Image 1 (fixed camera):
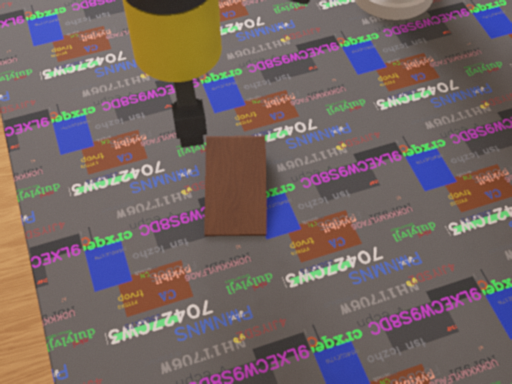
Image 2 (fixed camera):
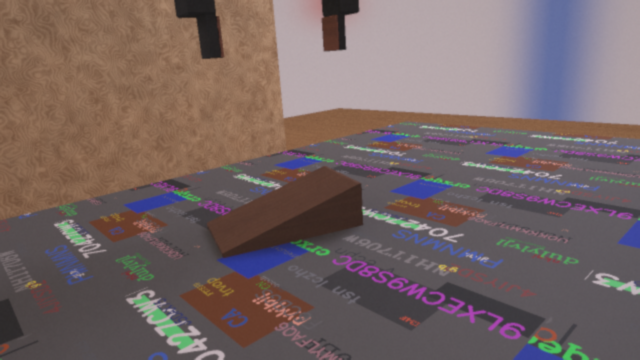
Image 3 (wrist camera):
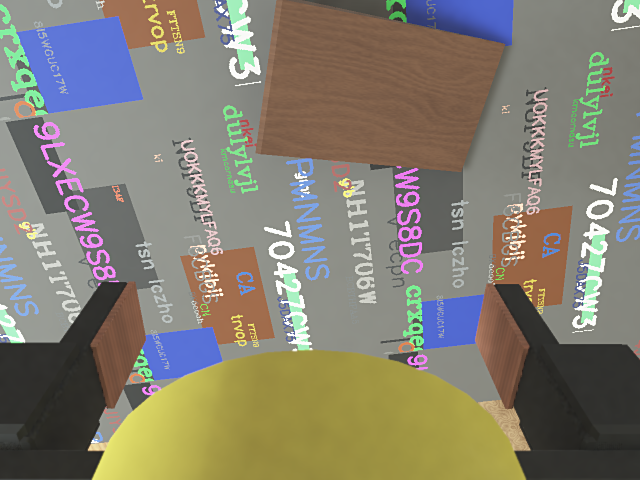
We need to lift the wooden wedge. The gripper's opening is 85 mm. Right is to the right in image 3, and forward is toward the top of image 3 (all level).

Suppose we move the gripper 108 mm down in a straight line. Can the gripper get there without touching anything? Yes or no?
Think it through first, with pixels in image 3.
Path of the gripper's tip: [311, 311] to [312, 166]
Height above the table: 107 mm to -1 mm
After 98 mm, a finger hits the wooden wedge at [414, 156].
Answer: No
